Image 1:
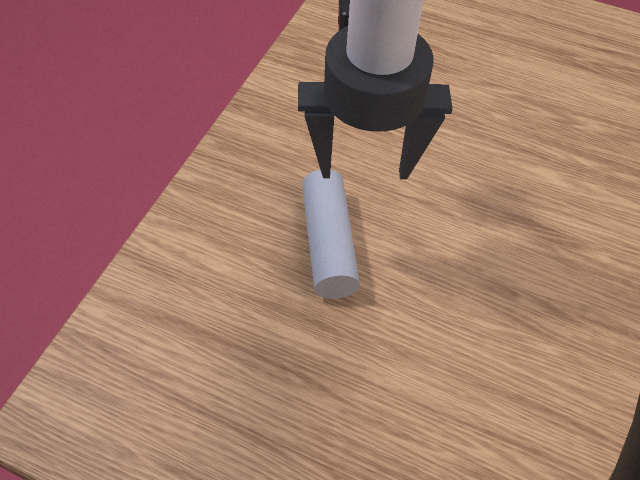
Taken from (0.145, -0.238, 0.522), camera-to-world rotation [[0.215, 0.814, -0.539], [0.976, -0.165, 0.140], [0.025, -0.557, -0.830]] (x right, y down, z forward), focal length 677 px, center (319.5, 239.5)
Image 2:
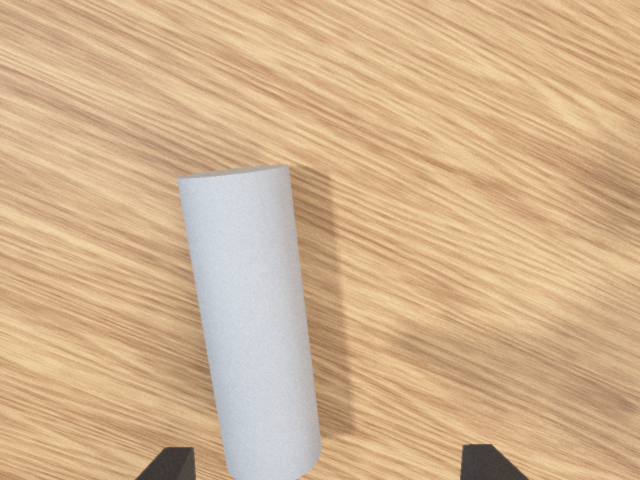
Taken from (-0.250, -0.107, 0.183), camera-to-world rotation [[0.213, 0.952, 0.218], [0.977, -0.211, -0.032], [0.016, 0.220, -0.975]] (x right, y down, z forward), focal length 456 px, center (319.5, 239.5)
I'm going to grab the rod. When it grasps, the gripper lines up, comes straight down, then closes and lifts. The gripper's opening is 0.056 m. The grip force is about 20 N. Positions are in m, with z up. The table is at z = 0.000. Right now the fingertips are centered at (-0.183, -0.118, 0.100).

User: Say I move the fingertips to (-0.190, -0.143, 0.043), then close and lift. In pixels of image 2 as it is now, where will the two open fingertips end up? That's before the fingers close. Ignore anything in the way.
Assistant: (160, 340) and (329, 339)

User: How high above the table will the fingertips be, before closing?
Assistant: 0.043 m

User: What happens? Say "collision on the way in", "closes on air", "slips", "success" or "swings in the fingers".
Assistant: closes on air
